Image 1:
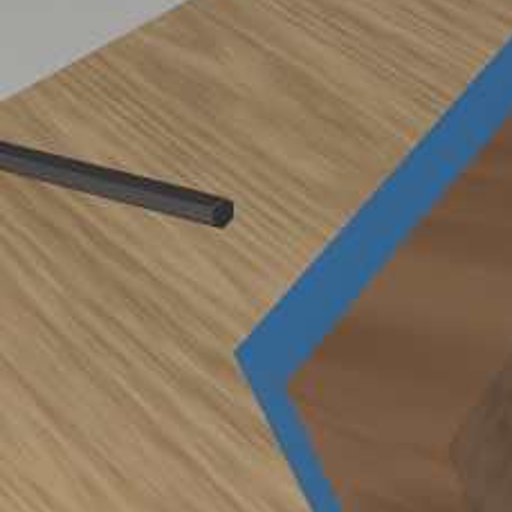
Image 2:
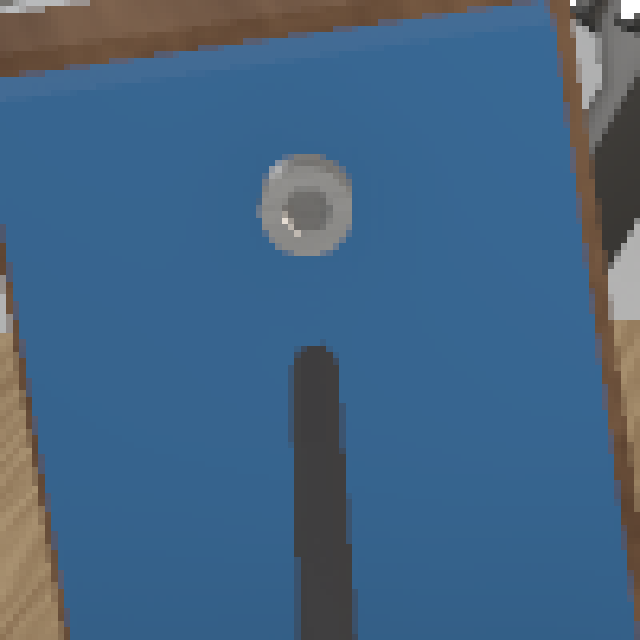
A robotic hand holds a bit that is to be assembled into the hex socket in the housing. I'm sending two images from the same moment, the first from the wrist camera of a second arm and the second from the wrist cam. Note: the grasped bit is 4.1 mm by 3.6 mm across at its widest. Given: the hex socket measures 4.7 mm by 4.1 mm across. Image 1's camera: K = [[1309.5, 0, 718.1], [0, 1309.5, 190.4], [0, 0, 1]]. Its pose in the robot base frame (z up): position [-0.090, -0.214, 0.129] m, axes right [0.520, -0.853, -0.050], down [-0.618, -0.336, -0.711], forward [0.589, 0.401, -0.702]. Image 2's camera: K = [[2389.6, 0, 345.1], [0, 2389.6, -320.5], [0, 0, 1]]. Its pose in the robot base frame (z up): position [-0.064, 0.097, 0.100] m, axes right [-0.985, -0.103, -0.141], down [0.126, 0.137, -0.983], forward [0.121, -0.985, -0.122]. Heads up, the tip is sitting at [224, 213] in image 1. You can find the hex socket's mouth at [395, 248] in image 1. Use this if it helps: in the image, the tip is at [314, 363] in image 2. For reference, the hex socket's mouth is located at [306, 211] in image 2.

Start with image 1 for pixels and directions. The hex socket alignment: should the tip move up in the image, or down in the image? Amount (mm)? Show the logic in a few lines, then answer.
Tip at [224, 213], hex socket at [395, 248]
Gap along the axis ≈ 26.5 mm
Pushed straight in, it lands at [403, 273]
Its miss has a component of 21.1 px down in the image
Scale that way ≈ 8.77 px/mm
Offset = 21.1 / 8.77 = 2.4 mm
=> 2.4 mm up
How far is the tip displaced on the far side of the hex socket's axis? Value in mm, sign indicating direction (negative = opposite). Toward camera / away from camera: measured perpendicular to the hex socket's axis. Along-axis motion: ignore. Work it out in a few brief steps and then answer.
Image 1: tip at [224, 213], hex socket at [395, 248]
Image 2: tip at [314, 363], hex socket at [306, 211]
Let g be the gap along the axis, d the offset away from image 1's camera, and s the offset downward in image 1
s ≈ 2.4 mm
In image 1 it looks 20.8 mm out along the axis: 0.85 g - 0.52 d = 20.8
In image 2 it looks 12.8 mm out along the axis: 0.33 g + 0.85 d + 0.42 s = 12.8
Solving: g = 26.6 mm, d = 3.5 mm
=> 3.5
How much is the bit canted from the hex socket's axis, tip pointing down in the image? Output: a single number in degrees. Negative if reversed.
-3
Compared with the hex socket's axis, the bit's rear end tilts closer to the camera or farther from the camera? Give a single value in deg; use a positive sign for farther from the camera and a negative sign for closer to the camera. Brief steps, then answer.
Tip at [224, 213]
30 mm back along its center line: [50, 168]
If it were straight, that would be at [43, 152]
The difference has a component of 12.4 px farther from the camera
At about 6.05 px/mm, that's 12.4 / 6.05 = 2.0 mm
Its rear end leans asin(2.0 / 30) = 4° that way, so its tip points closer to the camera
=> 4
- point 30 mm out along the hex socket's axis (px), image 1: [190, 181]
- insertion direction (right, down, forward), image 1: [0.91, 0.26, -0.33]
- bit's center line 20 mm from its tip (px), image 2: [320, 486]
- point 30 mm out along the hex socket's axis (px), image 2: [307, 332]
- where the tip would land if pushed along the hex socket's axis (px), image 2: [313, 253]
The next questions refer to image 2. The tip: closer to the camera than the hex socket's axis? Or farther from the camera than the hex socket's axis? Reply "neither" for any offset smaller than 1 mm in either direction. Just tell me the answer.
farther
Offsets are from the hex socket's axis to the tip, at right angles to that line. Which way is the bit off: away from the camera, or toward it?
away
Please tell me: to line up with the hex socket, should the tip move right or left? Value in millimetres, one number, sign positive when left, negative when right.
0.6
